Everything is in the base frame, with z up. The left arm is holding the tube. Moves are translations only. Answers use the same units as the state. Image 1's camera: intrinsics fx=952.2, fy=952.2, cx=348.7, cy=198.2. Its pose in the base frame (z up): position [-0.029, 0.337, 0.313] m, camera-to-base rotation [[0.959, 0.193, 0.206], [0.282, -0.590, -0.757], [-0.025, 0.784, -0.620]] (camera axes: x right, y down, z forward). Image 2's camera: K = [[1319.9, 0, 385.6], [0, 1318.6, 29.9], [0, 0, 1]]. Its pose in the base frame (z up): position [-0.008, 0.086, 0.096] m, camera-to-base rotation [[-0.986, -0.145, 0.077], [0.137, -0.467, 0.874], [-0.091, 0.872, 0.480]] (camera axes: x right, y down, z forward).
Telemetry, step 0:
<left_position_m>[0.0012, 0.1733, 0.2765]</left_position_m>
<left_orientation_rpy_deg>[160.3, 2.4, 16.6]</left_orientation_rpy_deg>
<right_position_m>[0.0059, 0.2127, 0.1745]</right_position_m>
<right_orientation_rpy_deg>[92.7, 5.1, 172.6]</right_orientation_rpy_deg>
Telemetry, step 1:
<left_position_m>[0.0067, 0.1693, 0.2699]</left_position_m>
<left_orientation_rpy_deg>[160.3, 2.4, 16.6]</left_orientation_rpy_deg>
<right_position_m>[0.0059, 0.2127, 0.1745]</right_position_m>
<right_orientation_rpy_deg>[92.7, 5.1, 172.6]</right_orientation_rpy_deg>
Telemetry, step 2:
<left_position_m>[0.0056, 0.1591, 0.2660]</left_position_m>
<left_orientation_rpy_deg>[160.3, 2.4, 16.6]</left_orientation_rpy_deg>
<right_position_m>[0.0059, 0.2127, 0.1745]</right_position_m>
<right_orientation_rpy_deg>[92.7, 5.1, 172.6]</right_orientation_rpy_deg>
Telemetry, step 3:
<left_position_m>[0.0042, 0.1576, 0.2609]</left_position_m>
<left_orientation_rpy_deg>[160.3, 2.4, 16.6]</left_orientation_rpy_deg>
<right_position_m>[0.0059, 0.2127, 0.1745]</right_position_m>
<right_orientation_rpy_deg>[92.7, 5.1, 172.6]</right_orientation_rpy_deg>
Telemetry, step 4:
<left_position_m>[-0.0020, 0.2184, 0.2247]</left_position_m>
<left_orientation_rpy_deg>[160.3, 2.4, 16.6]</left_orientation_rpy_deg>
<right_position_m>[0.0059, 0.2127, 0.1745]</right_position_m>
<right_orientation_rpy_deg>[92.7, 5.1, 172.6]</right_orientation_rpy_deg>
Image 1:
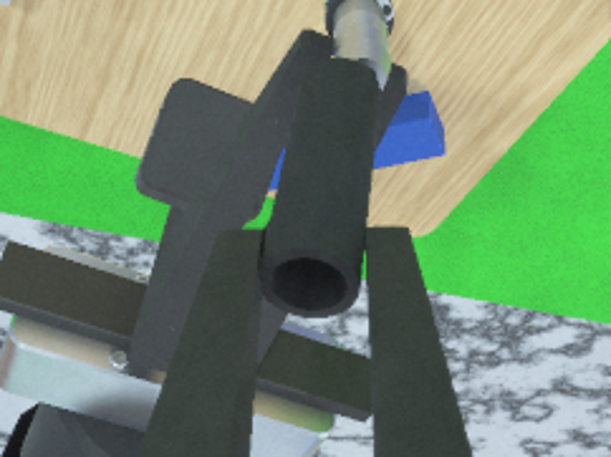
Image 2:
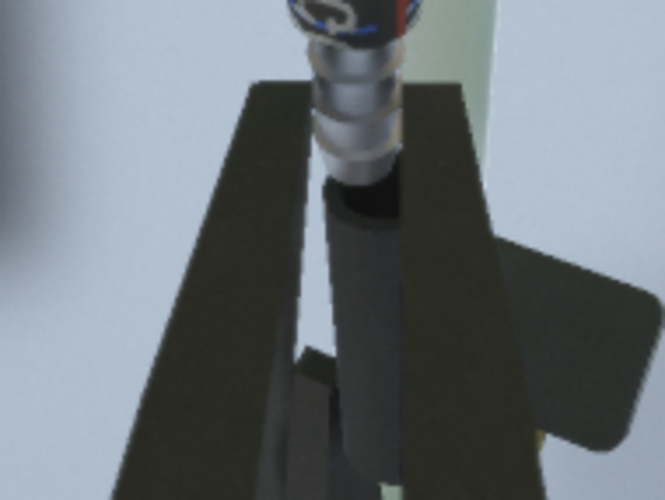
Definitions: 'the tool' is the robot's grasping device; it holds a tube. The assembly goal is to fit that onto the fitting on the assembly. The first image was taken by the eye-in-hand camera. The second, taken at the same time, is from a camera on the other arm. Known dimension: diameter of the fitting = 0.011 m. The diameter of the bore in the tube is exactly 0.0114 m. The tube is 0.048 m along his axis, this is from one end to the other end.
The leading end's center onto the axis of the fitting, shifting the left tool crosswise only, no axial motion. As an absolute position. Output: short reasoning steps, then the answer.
Now at [-0.0020, 0.2184, 0.2247]
Move by [0.0036, 0.0026, -0.0006]
x: -0.0020 + 0.0036 = 0.0016
y: 0.2184 + 0.0026 = 0.2210
z: 0.2247 - 0.0006 = 0.2241
Answer: [0.0016, 0.2210, 0.2241]
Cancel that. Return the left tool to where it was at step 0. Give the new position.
[0.0012, 0.1733, 0.2765]
